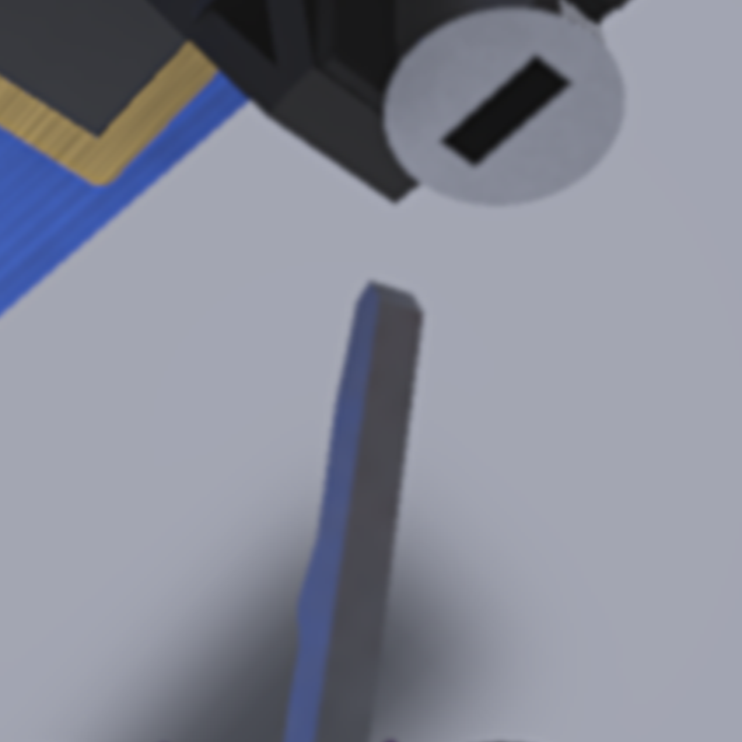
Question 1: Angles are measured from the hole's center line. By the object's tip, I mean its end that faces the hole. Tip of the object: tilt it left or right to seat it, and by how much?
Left by 8°

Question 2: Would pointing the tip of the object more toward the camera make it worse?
Yes

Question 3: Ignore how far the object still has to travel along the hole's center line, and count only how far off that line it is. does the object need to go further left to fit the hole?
no

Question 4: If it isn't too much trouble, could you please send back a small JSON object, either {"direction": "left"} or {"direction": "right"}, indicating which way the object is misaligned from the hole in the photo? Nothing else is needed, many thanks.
{"direction": "left"}

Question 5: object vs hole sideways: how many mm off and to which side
7.2 mm, left

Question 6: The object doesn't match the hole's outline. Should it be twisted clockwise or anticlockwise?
clockwise

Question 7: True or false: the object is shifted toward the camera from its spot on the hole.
False

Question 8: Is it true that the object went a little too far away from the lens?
Yes

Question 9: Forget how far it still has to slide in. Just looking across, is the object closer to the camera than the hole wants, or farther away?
farther away
